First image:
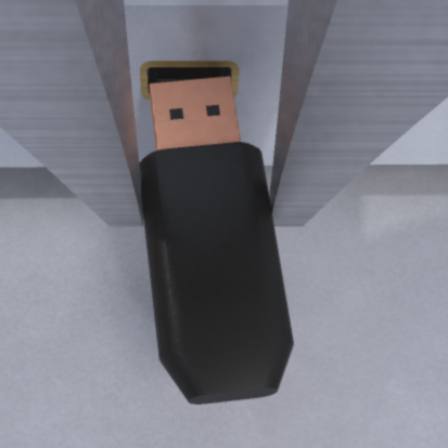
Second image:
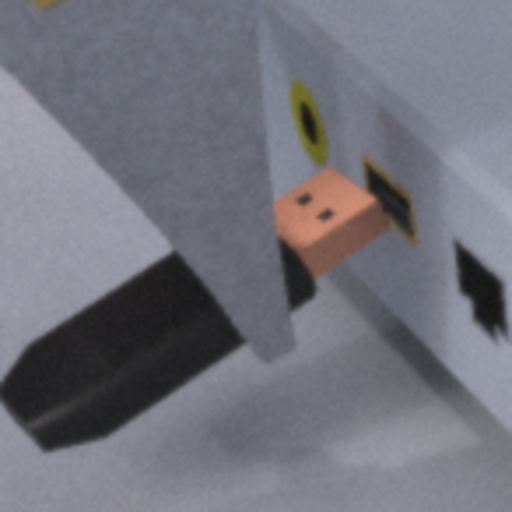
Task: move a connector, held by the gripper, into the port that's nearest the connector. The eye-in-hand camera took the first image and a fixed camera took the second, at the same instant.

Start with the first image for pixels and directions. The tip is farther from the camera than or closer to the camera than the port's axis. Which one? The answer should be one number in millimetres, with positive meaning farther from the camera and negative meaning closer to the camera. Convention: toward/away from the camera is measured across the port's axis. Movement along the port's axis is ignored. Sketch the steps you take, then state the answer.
The first image: tip at (190, 88), port at (189, 81)
The second image: tip at (360, 196), port at (389, 199)
Let g be the gap along the axis, d the offset away from the first image's camera, and s the offset to the right in the first image
s ≈ 0.1 mm
In the first image it looks 1.0 mm out along the axis: 0.63 g + 0.78 d = 1.0
In the second image it looks 3.1 mm out along the axis: 0.94 g + 0.16 d - 0.29 s = 3.1
Solving: g = 3.6 mm, d = -1.6 mm
Answer: -1.6
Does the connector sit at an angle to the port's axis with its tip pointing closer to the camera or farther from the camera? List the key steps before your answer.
Tip at (190, 88)
30 mm back along its center line: (215, 273)
If it were straight, that would be at (195, 243)
The difference has a component of 38.1 px farther from the camera
At about 4.78 px/mm, that's 38.1 / 4.78 = 8.0 mm
Its tail end leans asin(8.0 / 30) = 15° that way, so its tip points closer to the camera
Answer: closer
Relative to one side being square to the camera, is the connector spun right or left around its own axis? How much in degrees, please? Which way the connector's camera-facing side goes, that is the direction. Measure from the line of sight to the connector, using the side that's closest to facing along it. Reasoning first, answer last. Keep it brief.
Across its tip, its midline runs from (149, 91) to (230, 84)
Square to the camera, that would run from (149, 93) to (230, 82)
So it's rolled about 5° right
Answer: right, 5°
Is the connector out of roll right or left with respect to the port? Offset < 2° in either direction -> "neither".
neither
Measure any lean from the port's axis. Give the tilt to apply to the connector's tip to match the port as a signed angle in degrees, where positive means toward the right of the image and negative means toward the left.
+5°
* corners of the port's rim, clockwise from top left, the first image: (146, 66), (232, 66), (230, 94), (148, 94)
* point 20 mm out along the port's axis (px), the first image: (192, 175)
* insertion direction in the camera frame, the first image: [-0.03, -0.82, 0.57]
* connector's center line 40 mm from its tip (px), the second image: (75, 384)
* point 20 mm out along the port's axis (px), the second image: (233, 246)
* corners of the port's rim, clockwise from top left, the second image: (364, 159), (410, 202), (414, 240), (369, 197)
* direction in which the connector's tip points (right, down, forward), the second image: [0.74, -0.56, 0.37]
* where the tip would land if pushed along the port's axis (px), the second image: (388, 188)
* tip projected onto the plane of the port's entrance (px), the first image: (189, 72)
